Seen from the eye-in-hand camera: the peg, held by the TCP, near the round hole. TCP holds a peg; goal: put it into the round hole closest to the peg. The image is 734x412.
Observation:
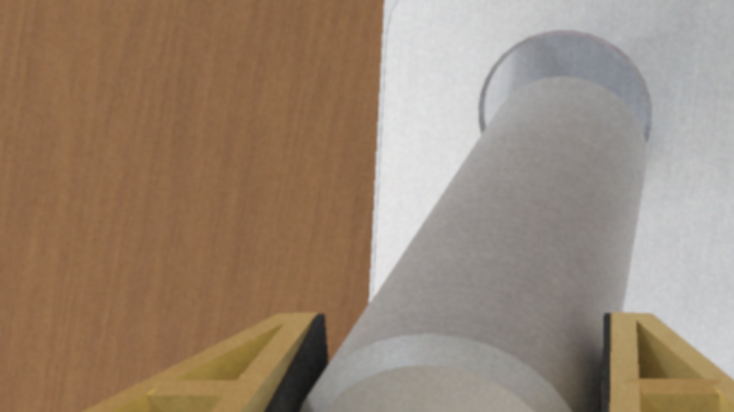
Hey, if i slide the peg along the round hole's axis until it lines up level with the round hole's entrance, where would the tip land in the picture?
(567, 148)

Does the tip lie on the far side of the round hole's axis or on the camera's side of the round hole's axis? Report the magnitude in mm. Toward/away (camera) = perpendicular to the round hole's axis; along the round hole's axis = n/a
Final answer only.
6 mm to the far side

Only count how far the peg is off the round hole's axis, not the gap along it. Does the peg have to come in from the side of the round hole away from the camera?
Yes

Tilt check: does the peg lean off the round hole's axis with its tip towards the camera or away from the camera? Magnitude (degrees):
1° towards

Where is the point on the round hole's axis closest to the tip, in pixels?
(564, 119)

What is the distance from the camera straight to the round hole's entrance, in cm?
20.2 cm

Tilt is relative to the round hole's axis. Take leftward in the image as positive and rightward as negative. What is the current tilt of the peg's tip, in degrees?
-4°

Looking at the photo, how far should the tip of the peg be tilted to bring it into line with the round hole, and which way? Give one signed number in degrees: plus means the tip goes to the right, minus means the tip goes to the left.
-4°

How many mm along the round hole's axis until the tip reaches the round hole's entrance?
3 mm

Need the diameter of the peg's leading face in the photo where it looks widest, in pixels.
139

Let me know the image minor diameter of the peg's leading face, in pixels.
131

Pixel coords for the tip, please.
(566, 152)

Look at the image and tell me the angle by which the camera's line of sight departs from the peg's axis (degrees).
19

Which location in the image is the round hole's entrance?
(565, 115)
